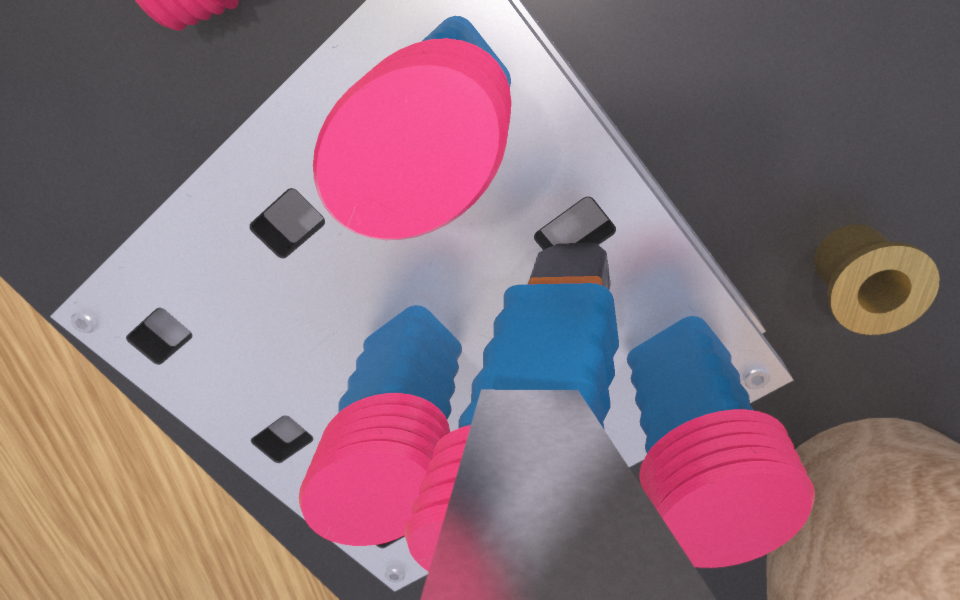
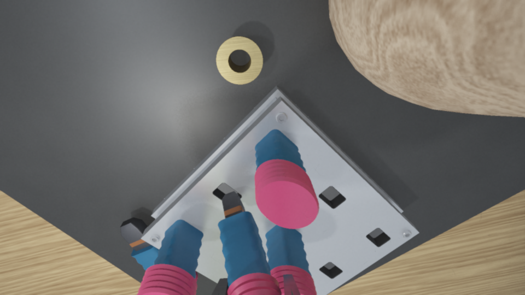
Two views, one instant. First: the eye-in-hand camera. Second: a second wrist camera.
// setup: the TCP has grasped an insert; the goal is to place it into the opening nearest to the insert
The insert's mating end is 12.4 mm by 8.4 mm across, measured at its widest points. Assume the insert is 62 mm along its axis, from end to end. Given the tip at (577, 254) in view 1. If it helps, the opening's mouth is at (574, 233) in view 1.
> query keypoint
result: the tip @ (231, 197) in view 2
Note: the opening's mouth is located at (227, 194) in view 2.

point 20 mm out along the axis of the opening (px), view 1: (580, 282)
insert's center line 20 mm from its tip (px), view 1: (560, 325)
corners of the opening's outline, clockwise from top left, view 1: (533, 236), (588, 195), (616, 230), (561, 268)
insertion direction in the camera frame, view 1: [0.07, -0.48, 0.87]
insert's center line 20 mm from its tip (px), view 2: (239, 229)
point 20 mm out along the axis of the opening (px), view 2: (224, 220)
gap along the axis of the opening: 3.8 mm
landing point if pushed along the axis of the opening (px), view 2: (232, 193)
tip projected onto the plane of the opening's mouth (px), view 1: (576, 246)
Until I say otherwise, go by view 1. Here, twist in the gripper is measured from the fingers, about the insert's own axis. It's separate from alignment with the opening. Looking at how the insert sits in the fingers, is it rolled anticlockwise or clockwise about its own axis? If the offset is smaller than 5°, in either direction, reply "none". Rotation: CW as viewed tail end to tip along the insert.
anticlockwise
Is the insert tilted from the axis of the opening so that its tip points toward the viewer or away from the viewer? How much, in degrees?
9° toward
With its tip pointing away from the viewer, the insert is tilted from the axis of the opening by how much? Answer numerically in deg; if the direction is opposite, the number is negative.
-9
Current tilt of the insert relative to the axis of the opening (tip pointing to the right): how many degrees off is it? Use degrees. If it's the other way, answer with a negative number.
12
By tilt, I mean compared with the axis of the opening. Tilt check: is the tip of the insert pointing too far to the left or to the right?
right
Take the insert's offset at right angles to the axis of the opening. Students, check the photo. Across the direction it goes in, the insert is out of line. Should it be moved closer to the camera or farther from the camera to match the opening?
Closer
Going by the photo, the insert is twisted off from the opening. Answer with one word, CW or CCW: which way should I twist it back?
CCW
